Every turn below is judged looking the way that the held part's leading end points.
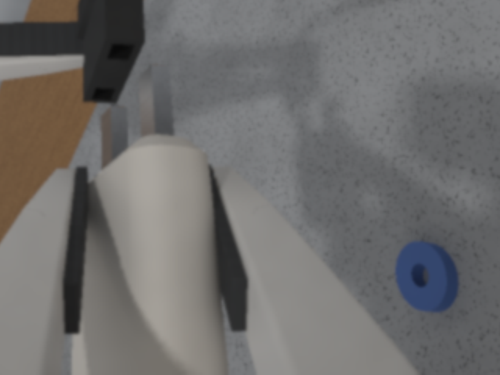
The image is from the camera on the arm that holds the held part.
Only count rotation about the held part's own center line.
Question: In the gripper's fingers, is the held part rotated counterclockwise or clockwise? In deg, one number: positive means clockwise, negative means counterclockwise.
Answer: 22
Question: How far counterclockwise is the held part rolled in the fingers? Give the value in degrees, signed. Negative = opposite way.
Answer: -22
